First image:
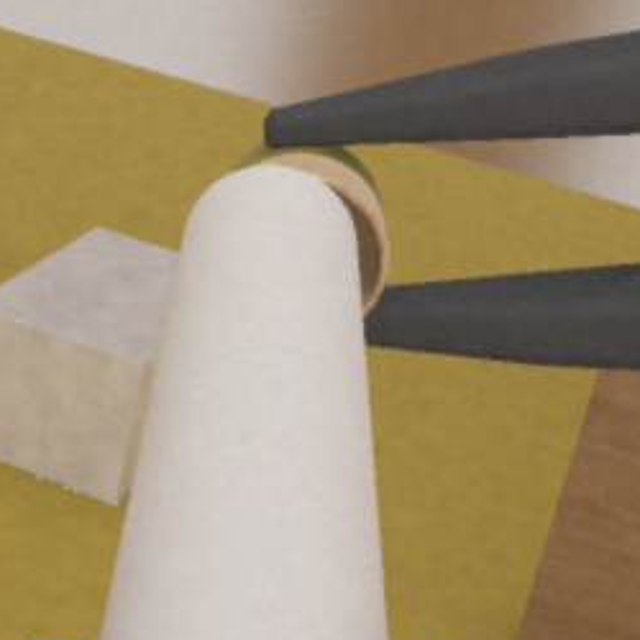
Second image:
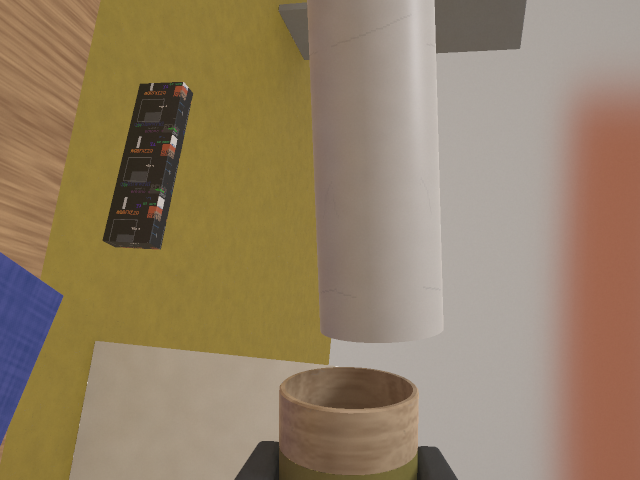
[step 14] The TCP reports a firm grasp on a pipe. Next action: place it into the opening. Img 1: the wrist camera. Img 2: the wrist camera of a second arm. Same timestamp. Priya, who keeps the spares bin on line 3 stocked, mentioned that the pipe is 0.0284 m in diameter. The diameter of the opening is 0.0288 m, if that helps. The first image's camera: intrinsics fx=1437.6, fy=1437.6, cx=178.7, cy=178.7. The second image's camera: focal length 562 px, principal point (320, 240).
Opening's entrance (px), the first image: (298, 260)
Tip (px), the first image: (269, 246)
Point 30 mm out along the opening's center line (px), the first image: (297, 331)
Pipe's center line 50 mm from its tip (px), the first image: (260, 396)
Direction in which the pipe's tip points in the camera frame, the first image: [0.08, -0.35, 0.93]
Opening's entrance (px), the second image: (348, 386)
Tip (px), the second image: (381, 328)
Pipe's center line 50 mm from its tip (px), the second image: (373, 110)
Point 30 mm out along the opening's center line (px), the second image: (350, 254)
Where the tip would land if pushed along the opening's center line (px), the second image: (380, 380)
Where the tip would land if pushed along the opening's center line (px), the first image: (271, 221)
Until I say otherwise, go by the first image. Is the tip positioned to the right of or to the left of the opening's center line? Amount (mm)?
Left, 4.9 mm
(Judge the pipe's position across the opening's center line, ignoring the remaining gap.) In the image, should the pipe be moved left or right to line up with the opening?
Right
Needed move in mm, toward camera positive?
-7.1 mm
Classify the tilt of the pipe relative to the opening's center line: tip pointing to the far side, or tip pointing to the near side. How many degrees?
Near side, 3°
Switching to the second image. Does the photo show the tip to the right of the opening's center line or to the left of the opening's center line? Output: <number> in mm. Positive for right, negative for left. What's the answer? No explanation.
+7.3
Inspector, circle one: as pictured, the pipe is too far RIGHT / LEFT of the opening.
Right
